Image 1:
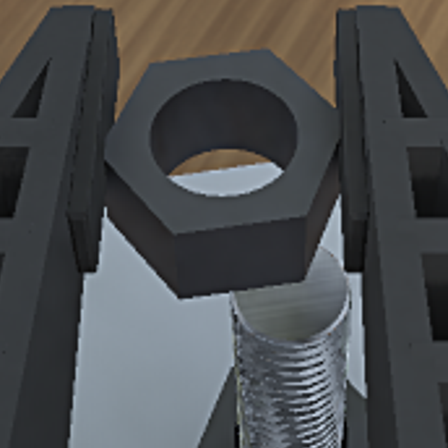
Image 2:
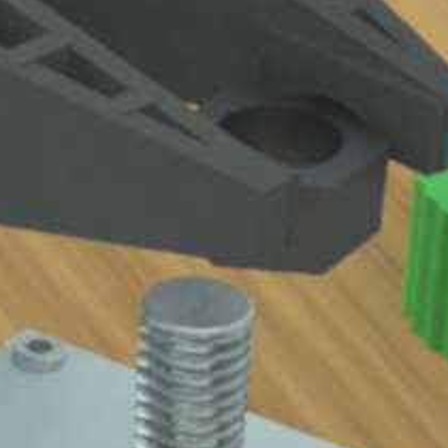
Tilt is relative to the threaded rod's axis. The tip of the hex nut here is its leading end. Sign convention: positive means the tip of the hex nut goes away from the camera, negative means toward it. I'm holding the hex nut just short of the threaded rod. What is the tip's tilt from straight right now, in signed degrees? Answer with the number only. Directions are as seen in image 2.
2
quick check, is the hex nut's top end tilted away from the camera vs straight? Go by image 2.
no
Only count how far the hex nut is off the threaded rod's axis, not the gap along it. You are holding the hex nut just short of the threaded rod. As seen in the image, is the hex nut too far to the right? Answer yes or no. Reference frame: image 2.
Yes
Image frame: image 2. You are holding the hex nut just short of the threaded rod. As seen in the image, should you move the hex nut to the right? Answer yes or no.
No
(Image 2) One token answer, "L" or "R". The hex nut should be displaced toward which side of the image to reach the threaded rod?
L
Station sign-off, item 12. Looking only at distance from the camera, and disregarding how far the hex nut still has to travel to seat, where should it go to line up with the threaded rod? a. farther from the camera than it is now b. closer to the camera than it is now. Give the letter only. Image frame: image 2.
b
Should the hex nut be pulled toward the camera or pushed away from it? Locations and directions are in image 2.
pulled
